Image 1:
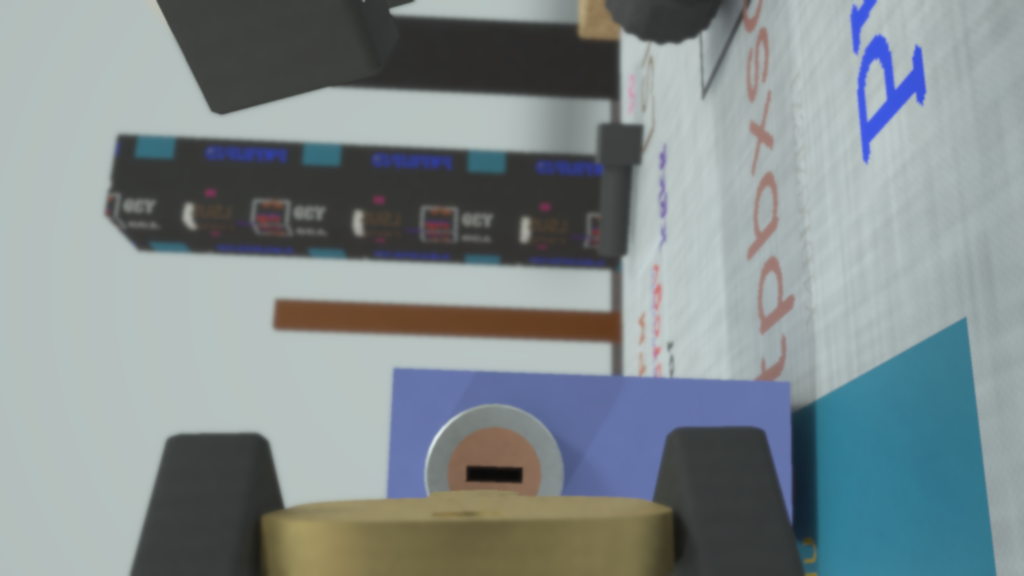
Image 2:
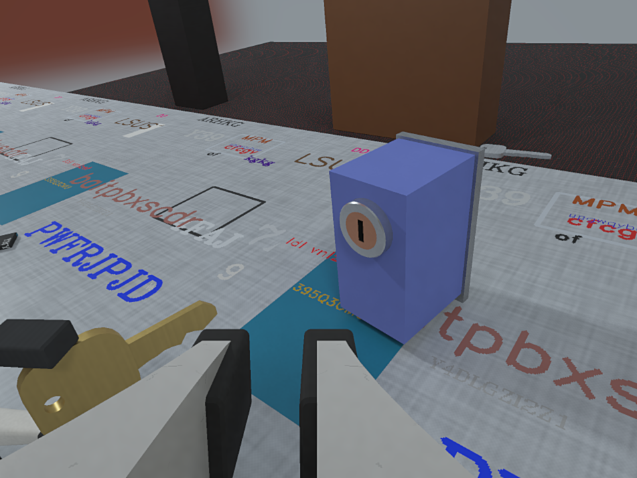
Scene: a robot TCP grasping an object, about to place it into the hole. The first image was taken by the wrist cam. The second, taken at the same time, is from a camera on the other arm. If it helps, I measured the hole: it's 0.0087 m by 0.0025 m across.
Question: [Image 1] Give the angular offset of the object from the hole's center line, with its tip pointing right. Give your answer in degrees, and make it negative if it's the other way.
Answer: 2
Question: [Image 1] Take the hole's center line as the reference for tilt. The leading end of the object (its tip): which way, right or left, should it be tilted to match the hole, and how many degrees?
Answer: Left, 2°
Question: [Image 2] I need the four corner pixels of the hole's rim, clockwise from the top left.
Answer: (357,219), (363,221), (363,242), (358,240)
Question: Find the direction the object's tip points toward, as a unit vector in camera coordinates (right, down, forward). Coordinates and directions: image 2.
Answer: [0.73, -0.40, 0.56]
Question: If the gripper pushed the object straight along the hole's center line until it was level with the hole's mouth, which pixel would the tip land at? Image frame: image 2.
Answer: (358,223)
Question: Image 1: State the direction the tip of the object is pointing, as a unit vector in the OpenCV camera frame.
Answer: [-0.02, 0.16, 0.99]
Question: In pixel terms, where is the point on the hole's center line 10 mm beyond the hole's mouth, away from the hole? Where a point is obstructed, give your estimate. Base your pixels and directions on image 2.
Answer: (340,243)
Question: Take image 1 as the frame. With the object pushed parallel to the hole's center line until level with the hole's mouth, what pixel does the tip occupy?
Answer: (476,480)
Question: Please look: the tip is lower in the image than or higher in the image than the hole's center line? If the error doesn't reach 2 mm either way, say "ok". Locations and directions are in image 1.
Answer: ok
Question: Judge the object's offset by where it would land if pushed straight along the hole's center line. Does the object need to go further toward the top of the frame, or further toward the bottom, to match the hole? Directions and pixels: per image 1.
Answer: Further toward the top
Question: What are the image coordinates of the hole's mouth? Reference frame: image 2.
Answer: (360,230)
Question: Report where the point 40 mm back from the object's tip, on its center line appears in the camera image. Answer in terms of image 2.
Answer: (59,396)
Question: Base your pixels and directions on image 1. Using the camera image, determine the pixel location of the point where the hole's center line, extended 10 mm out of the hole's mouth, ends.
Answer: (496,476)
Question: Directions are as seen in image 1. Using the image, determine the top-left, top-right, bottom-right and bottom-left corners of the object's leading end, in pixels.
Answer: (466,490), (493,489), (493,513), (466,513)
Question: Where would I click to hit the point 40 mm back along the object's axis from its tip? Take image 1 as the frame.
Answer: (468,542)
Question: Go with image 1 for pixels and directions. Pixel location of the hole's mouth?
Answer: (494,474)
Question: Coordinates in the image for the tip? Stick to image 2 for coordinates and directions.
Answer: (214,308)
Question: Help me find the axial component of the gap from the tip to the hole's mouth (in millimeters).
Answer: 58 mm
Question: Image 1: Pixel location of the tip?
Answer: (480,501)
